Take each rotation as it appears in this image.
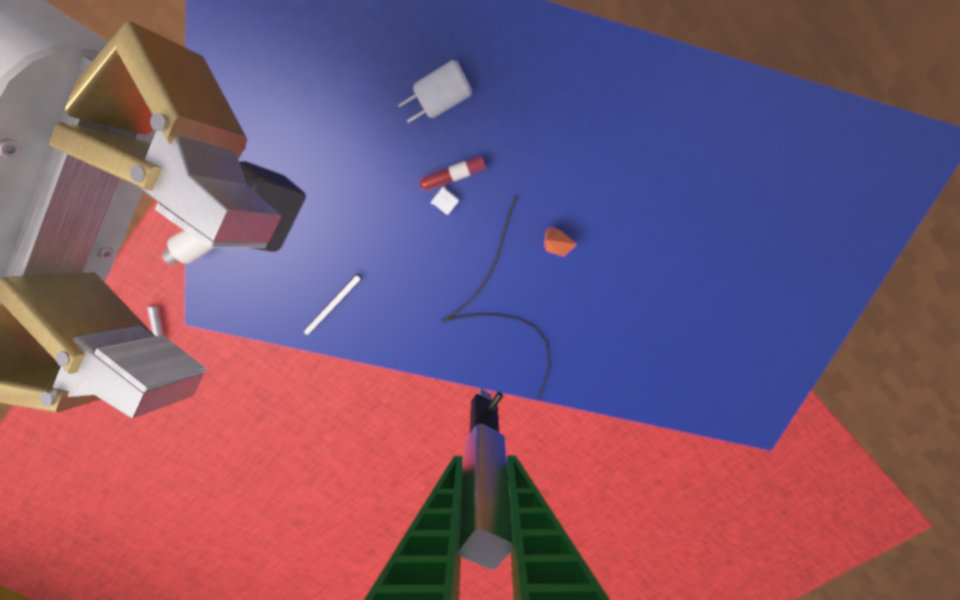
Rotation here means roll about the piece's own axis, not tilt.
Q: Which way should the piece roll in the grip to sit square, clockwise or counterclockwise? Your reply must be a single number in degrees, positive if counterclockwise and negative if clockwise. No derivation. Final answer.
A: +31.3

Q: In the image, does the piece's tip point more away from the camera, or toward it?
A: Away

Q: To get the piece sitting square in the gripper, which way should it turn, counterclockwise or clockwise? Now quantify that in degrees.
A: 31.3° counterclockwise
